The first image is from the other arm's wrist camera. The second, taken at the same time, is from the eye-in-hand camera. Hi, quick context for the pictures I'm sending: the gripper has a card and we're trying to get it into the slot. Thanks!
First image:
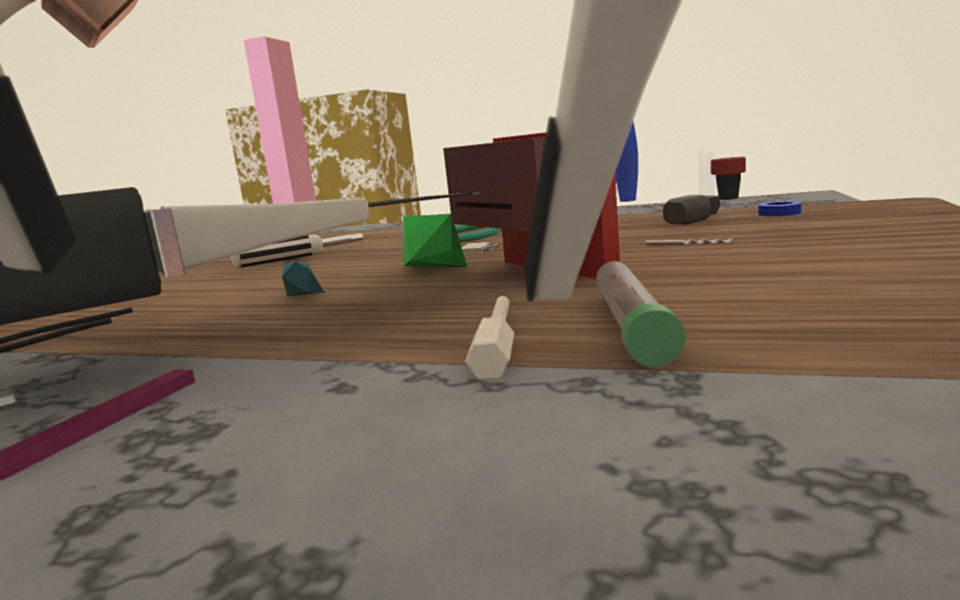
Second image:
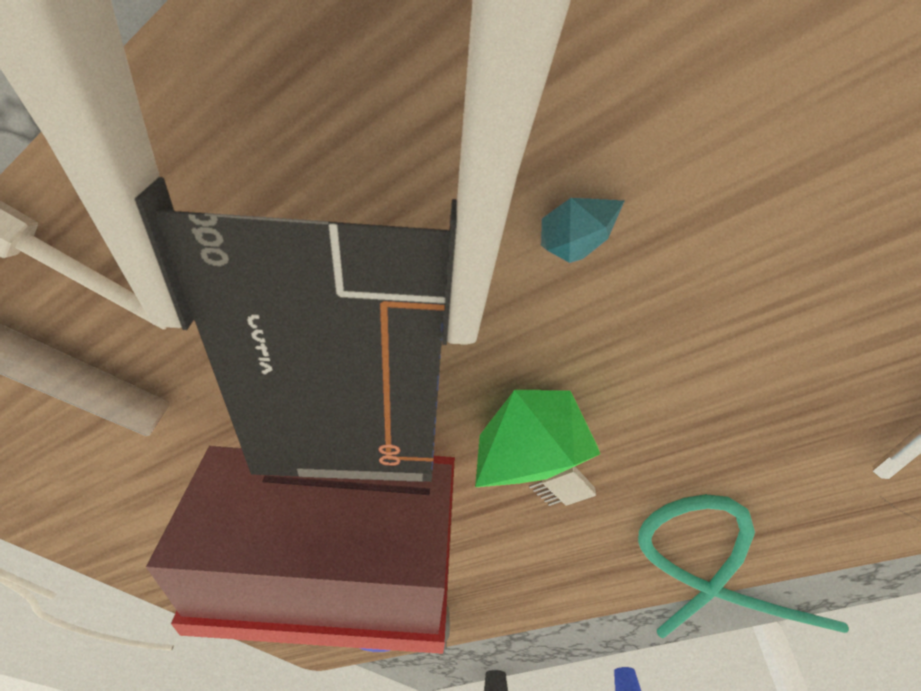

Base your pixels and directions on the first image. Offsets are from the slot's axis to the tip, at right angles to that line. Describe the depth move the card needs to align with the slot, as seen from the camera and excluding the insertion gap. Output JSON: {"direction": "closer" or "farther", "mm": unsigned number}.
{"direction": "closer", "mm": 1}

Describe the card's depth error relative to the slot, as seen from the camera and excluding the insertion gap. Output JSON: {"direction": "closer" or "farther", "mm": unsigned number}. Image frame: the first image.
{"direction": "farther", "mm": 1}

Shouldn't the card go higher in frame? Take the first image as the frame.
No

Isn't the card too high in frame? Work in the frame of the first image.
Yes

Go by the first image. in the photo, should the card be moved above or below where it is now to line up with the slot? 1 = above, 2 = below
2

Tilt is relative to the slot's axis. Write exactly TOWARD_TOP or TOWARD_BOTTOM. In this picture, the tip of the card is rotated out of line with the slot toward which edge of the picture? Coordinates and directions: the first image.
TOWARD_BOTTOM

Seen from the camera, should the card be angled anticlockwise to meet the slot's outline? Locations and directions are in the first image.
No
